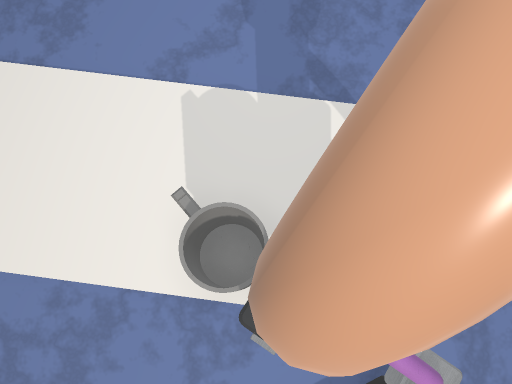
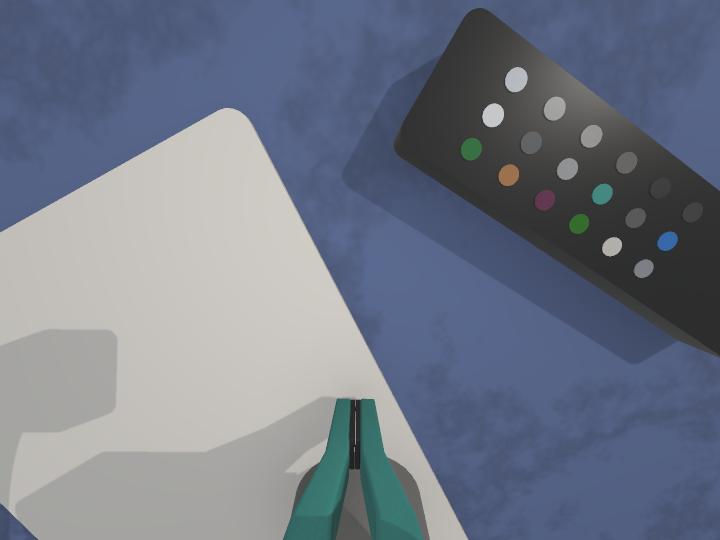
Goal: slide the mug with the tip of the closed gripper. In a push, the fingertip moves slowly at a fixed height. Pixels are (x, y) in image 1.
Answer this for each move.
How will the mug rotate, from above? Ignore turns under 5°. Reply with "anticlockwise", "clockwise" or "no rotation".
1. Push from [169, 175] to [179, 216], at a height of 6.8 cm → anticlockwise
